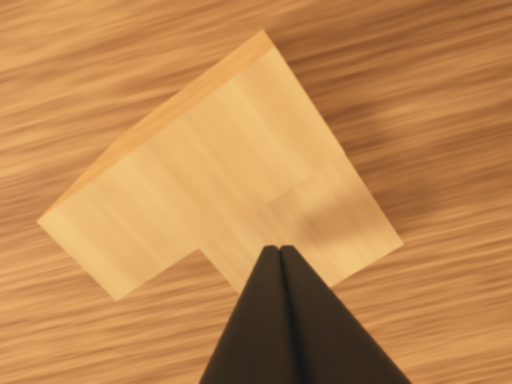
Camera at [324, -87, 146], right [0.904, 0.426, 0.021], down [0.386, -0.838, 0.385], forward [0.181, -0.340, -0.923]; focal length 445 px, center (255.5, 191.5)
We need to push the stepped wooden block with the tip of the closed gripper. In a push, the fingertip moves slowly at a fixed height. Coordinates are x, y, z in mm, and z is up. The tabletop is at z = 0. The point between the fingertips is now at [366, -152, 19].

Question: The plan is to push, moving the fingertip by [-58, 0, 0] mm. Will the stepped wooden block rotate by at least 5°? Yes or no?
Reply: Yes

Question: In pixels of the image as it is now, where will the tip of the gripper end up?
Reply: [108, 191]

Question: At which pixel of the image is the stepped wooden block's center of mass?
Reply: [231, 169]

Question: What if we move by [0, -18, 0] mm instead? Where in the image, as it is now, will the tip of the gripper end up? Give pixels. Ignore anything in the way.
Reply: [254, 301]
